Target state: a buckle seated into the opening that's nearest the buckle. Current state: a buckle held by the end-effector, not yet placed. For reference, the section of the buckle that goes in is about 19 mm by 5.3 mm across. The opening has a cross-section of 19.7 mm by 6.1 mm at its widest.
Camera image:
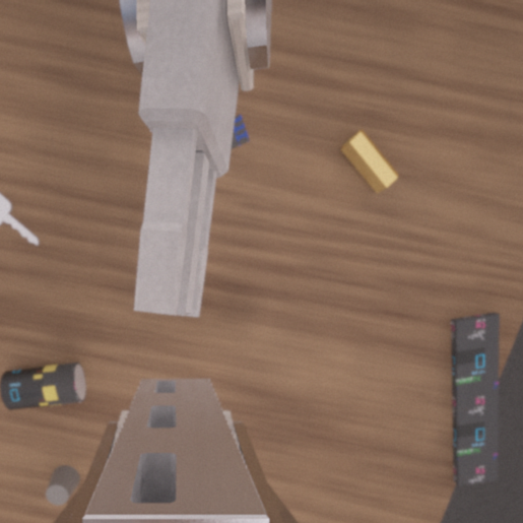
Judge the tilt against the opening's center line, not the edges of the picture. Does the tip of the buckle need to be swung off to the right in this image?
Yes.
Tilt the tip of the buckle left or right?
Right
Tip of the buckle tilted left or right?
Left
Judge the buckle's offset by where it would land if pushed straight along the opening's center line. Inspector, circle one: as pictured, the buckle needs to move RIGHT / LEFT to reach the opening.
Left
